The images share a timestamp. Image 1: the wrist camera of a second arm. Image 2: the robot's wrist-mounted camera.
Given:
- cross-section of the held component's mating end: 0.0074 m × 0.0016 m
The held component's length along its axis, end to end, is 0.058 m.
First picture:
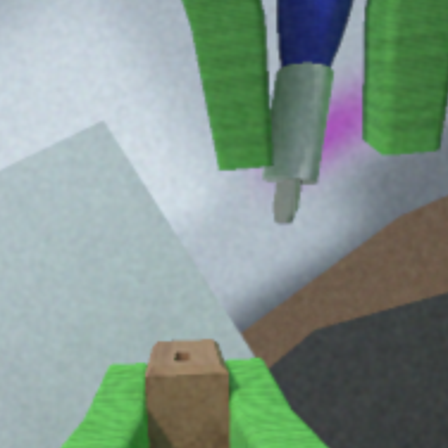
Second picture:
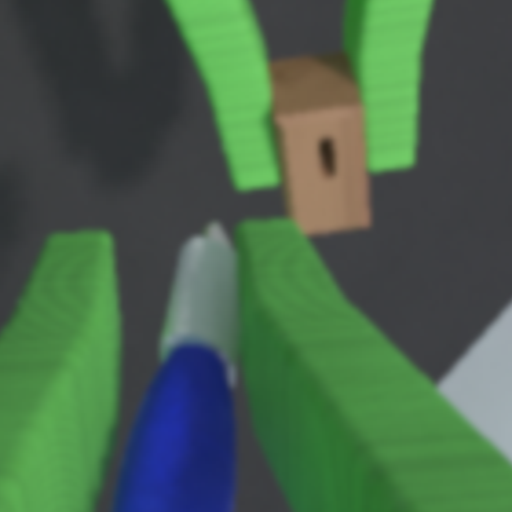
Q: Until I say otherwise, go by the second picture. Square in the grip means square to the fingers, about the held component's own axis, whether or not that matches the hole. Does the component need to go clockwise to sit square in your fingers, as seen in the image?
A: Yes

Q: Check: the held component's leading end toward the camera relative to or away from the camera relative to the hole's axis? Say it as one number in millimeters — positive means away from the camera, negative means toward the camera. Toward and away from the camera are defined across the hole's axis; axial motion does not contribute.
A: -7

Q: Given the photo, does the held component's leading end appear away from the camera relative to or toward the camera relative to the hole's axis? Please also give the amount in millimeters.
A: Toward, 7 mm

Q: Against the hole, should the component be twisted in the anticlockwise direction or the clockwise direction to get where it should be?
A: clockwise

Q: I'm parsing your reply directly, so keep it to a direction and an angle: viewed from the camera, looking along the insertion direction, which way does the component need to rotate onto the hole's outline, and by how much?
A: clockwise 16°

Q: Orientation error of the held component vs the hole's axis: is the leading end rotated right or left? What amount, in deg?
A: Right, 9°

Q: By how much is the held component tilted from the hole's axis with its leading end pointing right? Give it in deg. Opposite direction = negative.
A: 9
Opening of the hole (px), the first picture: [182, 356]
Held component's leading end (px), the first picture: [282, 223]
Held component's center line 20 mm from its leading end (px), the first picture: [301, 94]
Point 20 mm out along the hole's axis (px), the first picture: [177, 244]
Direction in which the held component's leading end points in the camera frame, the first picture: [-0.12, 0.98, 0.18]
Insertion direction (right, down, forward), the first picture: [0.03, 0.98, 0.20]
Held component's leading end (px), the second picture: [220, 234]
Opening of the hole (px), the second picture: [327, 158]
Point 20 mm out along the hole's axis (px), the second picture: [345, 240]
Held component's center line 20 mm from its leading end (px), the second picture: [201, 346]
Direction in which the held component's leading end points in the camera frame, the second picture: [0.13, -0.67, 0.74]
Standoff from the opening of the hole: 23 mm
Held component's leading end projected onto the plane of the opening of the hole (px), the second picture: [215, 139]
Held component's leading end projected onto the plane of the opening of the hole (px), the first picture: [283, 360]
